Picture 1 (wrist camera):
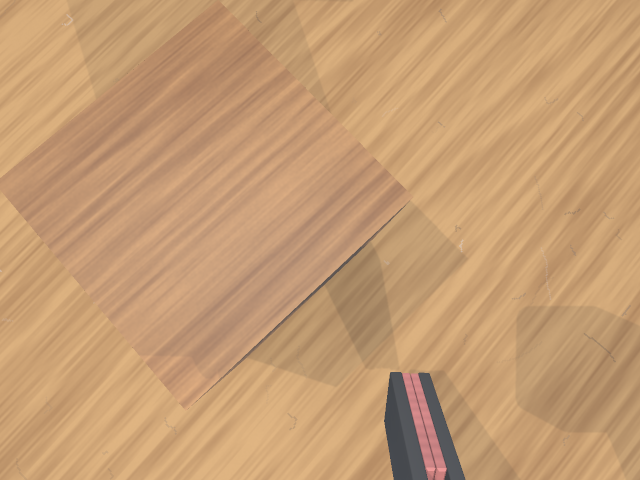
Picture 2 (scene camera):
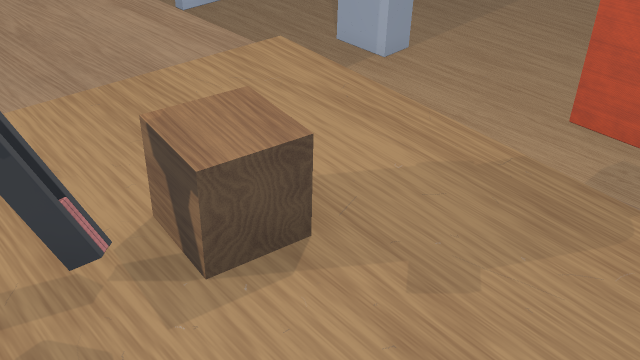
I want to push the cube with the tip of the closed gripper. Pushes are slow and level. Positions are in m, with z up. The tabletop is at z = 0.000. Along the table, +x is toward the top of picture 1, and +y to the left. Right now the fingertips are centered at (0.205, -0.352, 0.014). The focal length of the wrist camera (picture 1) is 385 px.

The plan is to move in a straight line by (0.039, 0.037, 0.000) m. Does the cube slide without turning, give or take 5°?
Yes.
